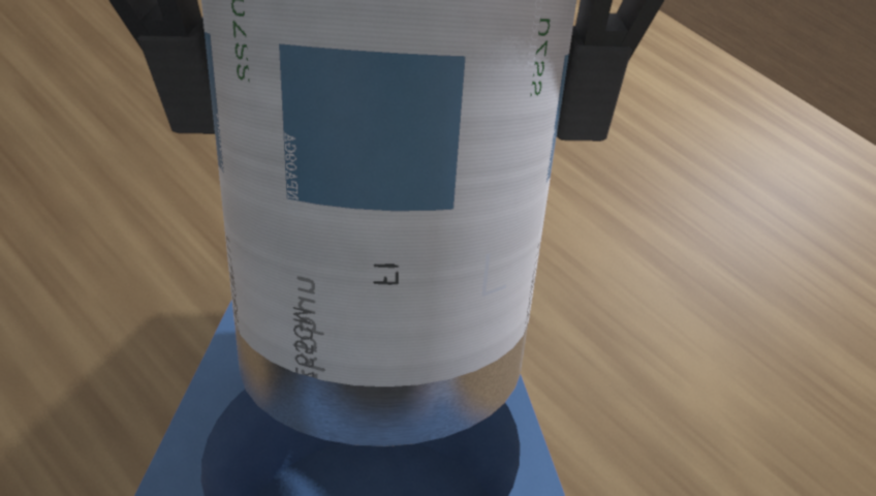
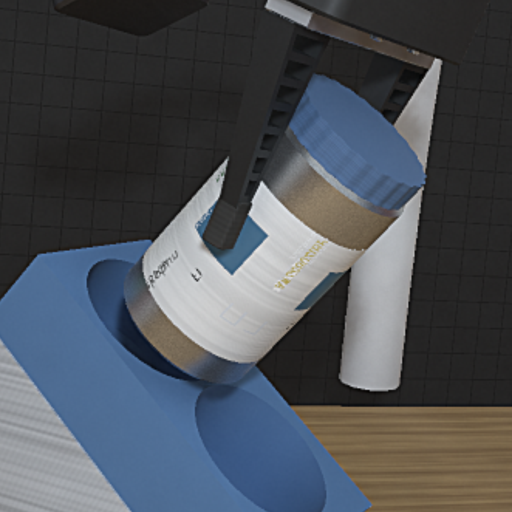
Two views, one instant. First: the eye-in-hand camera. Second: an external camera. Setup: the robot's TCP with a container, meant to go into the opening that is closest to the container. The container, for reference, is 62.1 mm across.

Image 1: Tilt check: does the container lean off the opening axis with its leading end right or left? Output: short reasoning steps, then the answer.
Leading end at (383, 352)
50 mm back along its center line: (389, 133)
If it were straight, that would be at (380, 134)
The difference has a component of 8.9 px right
At about 5.27 px/mm, that's 8.9 / 5.27 = 1.7 mm
Its rear end leans asin(1.7 / 50) = 2° that way, so its leading end points left
Answer: Left
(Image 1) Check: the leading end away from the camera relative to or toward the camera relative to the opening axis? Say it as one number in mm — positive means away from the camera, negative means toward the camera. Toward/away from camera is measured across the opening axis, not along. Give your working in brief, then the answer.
Image 1: leading end at (383, 352), opening at (366, 431)
Image 2: leading end at (184, 324), opening at (153, 318)
Let g be the gap along the axis, d the offset away from image 1's camera, and s the offset to the right in image 1
s ≈ 4.2 mm
In image 1 it looks 16.8 mm out along the axis: 0.73 g + 0.69 d - 0.02 s = 16.8
In image 2 it looks 6.1 mm out along the axis: 0.88 g - 0.14 d - 0.46 s = 6.1
Solving: g = 11.1 mm, d = 12.7 mm
Answer: 12.7
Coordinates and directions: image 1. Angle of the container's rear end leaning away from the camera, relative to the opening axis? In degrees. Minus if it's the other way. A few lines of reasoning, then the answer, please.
If it were straight, the container would be seen about 54° from end-on
It's seen about 55° from end-on
Its rear end leans 55 - 54 = 1° away from the camera, so its leading end points toward the camera
Answer: 1
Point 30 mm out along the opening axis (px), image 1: (362, 311)
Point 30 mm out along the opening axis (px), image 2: (198, 268)
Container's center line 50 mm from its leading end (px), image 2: (262, 240)
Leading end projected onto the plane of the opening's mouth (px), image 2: (168, 343)
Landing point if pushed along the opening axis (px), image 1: (384, 391)
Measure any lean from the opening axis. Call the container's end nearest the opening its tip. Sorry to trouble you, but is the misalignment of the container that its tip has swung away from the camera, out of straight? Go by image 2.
Yes
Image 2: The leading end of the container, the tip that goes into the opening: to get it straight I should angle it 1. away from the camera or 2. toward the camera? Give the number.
2
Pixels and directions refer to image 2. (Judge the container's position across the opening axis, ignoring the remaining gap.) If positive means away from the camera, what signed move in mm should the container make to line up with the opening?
+7.6 mm
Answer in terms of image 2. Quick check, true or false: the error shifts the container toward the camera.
True
